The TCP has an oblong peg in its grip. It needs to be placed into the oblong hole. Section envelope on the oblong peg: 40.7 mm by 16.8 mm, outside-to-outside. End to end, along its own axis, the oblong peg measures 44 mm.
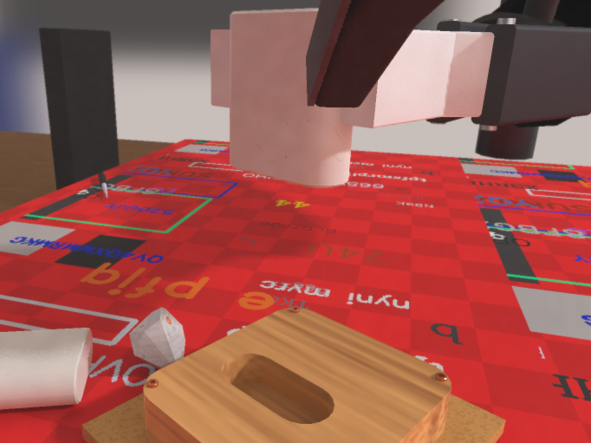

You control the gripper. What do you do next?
It's lined up and straight, so push it straight in.
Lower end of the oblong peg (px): (285, 172)
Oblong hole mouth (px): (274, 385)
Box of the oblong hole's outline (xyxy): [221, 353, 334, 423]
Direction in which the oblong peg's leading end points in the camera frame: [-0.01, 0.94, 0.34]
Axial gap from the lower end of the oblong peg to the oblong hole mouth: 7.42 cm
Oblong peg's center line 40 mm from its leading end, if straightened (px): (291, 28)
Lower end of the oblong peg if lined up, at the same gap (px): (283, 173)
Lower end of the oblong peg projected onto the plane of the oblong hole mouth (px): (276, 384)
